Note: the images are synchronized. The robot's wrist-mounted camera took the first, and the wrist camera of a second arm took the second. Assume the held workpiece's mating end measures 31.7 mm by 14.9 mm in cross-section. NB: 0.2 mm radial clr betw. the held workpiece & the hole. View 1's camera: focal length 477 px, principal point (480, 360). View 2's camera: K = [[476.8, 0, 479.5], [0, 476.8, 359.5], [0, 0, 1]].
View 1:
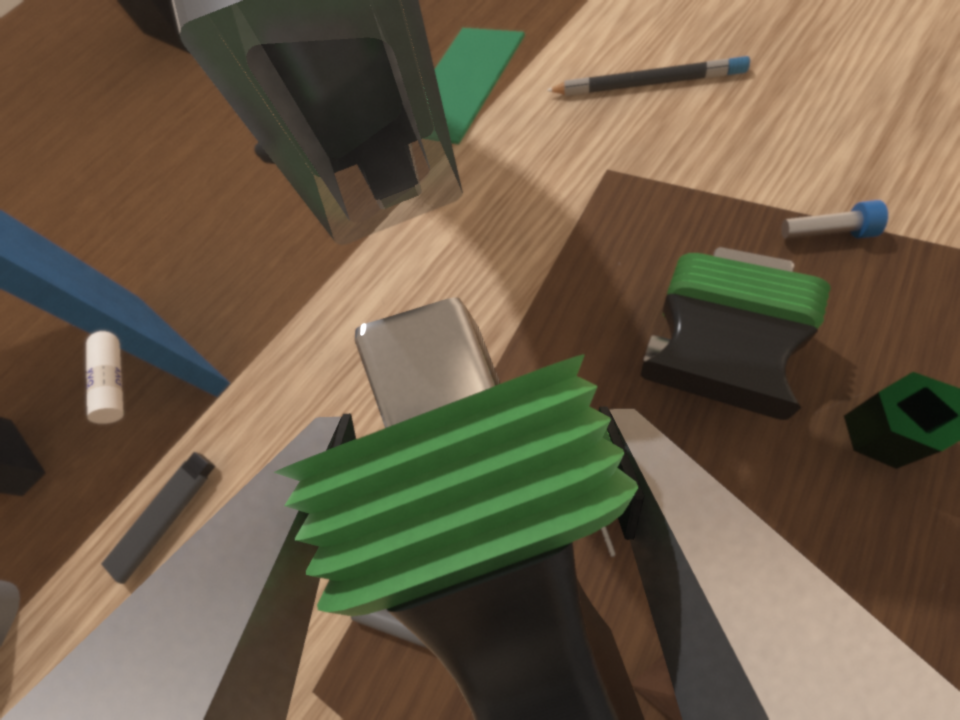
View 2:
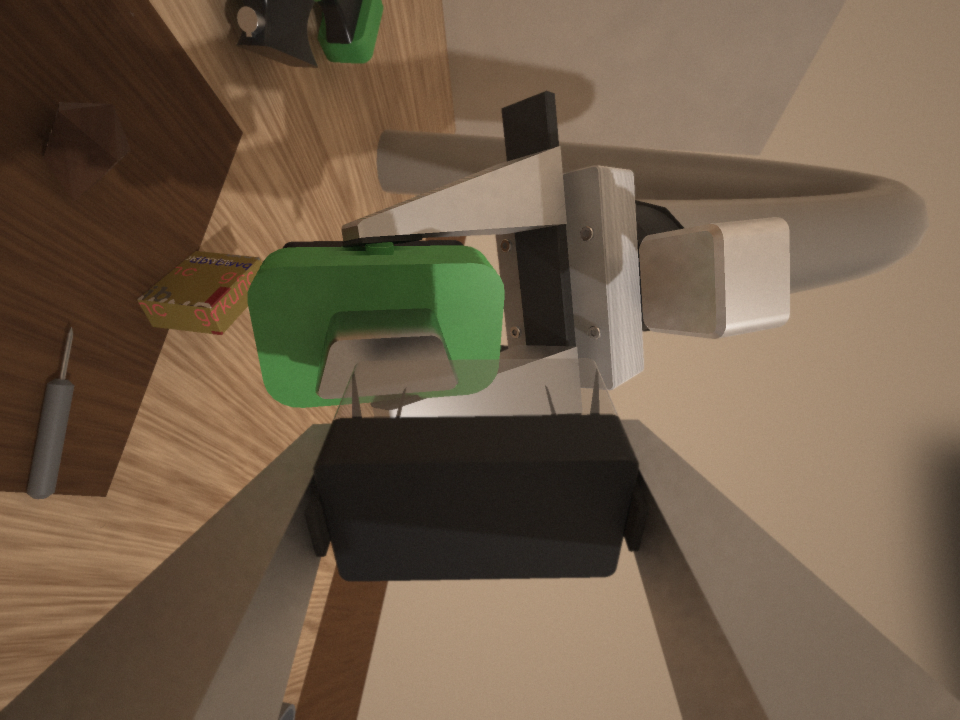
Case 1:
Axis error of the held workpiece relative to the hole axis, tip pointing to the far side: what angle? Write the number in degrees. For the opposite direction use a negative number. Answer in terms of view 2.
-3

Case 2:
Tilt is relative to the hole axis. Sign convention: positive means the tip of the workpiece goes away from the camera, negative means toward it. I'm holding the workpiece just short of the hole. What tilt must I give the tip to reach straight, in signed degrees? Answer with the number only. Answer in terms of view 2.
3

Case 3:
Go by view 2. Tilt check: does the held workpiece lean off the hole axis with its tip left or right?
Right

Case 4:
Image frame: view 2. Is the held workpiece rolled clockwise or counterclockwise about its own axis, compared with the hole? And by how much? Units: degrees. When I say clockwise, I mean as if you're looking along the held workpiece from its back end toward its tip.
Counterclockwise, 3 deg

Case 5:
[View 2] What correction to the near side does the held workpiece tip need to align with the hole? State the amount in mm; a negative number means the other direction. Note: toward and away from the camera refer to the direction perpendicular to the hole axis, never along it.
5

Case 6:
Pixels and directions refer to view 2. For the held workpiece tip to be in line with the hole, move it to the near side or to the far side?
Near side
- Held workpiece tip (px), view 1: (426, 326)
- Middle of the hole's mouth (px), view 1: (361, 138)
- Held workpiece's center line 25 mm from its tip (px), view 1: (482, 477)
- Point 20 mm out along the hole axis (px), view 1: (407, 261)
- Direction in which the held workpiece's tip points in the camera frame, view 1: [-0.35, -0.93, 0.11]
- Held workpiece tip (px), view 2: (388, 367)
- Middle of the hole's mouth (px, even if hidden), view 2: (476, 416)
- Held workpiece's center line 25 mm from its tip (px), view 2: (383, 319)
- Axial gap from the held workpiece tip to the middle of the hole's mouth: 21 mm
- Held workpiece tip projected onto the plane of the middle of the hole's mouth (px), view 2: (371, 427)
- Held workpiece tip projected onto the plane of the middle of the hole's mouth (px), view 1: (388, 222)
